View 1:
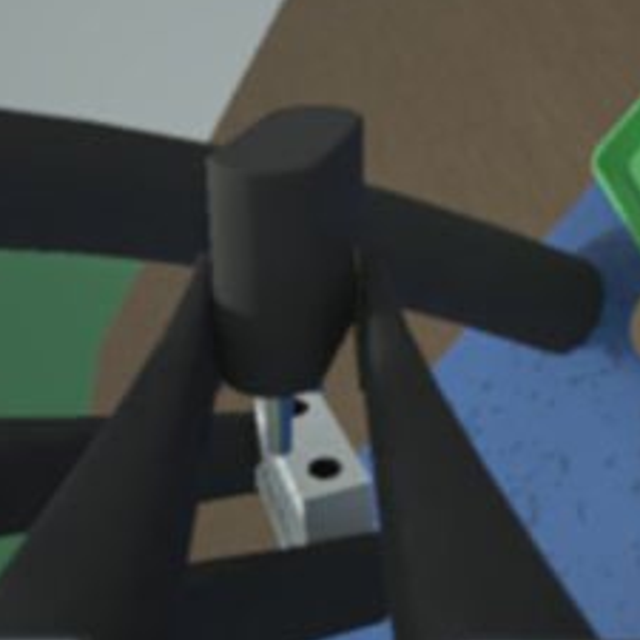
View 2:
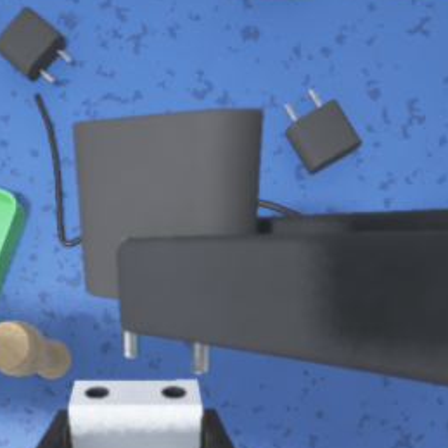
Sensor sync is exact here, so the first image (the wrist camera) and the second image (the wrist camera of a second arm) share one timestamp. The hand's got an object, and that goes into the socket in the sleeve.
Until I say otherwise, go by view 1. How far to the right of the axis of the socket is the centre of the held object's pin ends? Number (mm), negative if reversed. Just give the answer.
-1.6

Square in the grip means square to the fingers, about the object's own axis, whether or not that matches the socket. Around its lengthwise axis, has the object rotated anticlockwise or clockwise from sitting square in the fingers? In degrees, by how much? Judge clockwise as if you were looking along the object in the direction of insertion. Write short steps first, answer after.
Across its tip, its midline runs from [286, 416] to [309, 420]
Square in the fingers, that would run from [285, 418] to [309, 418]
So it's rolled about 17° clockwise
=> 17 degrees clockwise

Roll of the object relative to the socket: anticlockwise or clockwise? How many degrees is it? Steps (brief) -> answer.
Across its tip, its midline runs from [286, 416] to [309, 420]
Matched to the socket, that would run from [286, 420] to [309, 416]
So it's rolled about 34° clockwise
=> 34 degrees clockwise

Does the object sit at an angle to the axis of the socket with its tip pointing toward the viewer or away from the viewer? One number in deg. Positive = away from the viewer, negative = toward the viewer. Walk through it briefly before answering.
If it were straight, the object would be seen about 53° from end-on
It's seen about 56° from end-on
Its rear end leans 56 - 53 = 3° away from the viewer, so its tip points toward the viewer
=> -3

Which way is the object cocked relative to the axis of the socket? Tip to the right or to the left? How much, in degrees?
4 degrees left

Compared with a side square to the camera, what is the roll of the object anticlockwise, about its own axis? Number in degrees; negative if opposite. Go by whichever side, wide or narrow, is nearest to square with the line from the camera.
-18

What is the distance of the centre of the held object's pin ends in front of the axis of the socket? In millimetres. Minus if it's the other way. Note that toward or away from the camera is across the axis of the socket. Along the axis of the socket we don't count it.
7.6
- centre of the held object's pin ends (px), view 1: [297, 418]
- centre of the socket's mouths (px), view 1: [308, 436]
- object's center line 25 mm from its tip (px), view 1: [295, 287]
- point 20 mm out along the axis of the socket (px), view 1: [299, 344]
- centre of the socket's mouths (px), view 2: [135, 392]
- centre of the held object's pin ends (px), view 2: [164, 362]
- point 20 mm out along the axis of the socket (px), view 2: [134, 316]
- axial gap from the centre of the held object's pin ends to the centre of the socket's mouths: 9.9 mm
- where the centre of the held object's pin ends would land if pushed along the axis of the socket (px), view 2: [164, 399]
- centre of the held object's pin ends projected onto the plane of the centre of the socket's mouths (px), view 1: [302, 464]

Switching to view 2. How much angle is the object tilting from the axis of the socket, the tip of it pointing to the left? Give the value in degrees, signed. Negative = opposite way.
-1

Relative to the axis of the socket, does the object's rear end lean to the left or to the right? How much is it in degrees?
1 degree left

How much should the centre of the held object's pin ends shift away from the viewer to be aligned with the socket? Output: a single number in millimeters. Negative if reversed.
3.3

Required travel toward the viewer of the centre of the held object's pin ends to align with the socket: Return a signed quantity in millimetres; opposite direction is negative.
-3.3
